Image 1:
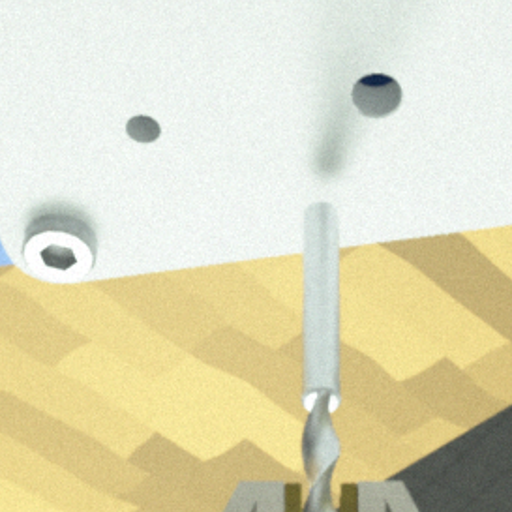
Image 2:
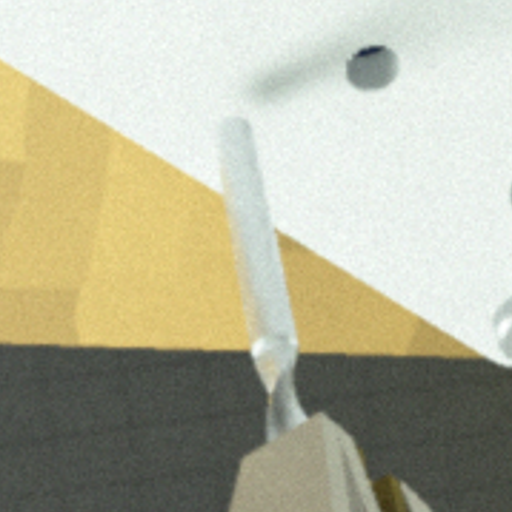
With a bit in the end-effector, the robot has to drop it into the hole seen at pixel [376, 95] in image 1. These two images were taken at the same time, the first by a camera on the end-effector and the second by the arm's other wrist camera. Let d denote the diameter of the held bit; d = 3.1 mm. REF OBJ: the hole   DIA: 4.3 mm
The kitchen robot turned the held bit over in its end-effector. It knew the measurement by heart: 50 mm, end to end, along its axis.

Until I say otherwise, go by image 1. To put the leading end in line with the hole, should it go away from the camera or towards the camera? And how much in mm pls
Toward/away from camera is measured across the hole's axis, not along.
10.3 mm towards
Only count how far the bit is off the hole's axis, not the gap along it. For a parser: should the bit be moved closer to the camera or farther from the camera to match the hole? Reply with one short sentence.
It should be moved closer to the camera.
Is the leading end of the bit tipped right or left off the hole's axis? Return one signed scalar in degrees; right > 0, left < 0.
0
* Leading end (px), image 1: [321, 212]
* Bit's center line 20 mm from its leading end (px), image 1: [321, 381]
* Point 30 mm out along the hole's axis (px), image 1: [387, 357]
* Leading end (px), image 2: [232, 129]
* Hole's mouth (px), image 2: [374, 69]
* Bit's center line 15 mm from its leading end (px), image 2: [260, 274]
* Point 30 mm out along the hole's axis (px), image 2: [461, 369]
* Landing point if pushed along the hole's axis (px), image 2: [227, 105]
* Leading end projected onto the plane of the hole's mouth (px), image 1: [321, 192]
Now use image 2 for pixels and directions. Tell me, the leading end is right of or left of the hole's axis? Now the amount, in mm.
11.4 mm left
